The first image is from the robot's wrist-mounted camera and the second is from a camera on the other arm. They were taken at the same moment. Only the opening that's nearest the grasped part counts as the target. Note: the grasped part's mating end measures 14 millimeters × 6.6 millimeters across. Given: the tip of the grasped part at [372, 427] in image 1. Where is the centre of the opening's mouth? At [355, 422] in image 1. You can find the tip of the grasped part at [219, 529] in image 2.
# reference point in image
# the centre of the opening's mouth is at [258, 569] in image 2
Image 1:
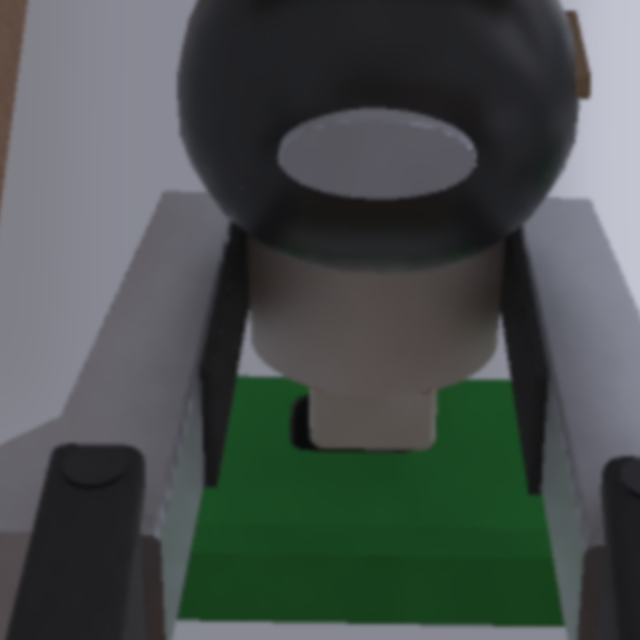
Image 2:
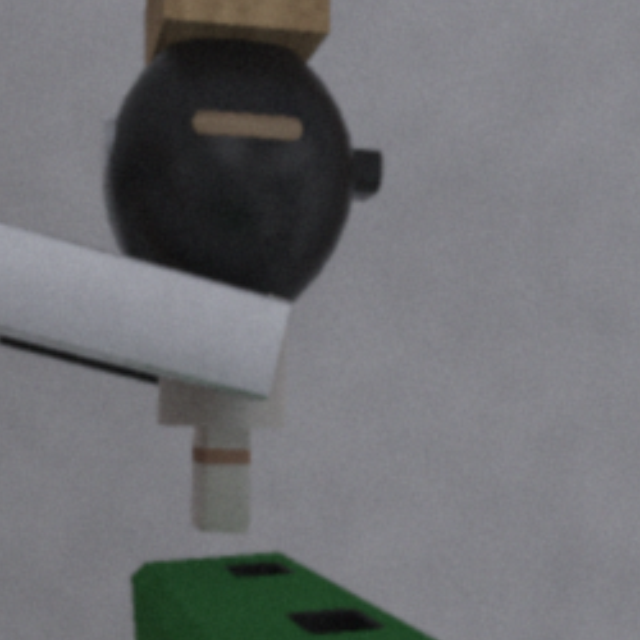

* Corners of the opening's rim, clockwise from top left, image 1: [294, 397], [416, 398], [417, 449], [291, 447]
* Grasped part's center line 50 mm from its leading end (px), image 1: [378, 58]
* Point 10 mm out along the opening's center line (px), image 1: [355, 368]
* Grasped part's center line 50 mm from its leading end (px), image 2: [227, 161]
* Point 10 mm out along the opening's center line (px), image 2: [254, 498]
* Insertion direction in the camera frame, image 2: [0.05, 0.99, 0.11]
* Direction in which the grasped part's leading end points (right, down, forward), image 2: [-0.03, 1.00, 0.08]
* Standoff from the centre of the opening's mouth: 6.3 mm
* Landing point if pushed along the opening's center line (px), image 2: [221, 573]
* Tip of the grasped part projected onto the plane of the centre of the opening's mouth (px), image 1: [371, 461]
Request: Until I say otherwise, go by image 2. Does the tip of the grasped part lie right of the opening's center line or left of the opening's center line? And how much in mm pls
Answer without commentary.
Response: Left, 5.1 mm
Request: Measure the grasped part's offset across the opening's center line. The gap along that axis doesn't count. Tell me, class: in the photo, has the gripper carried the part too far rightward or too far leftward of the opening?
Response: It has carried it too far leftward.
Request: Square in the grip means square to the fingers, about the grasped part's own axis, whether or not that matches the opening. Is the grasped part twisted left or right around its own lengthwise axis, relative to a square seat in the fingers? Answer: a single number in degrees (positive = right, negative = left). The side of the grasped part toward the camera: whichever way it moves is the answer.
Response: 0.0
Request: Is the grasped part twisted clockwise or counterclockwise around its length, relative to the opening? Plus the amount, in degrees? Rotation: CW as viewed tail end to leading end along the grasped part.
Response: Clockwise, 0.9 deg
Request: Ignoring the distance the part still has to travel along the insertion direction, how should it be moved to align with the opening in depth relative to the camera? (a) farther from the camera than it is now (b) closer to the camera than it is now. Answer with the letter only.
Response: a
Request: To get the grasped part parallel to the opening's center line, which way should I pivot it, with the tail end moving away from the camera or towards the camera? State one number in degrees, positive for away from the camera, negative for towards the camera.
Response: -1.1
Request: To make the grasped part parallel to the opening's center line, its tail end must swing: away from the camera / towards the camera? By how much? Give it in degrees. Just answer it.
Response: Towards, 1.1 deg
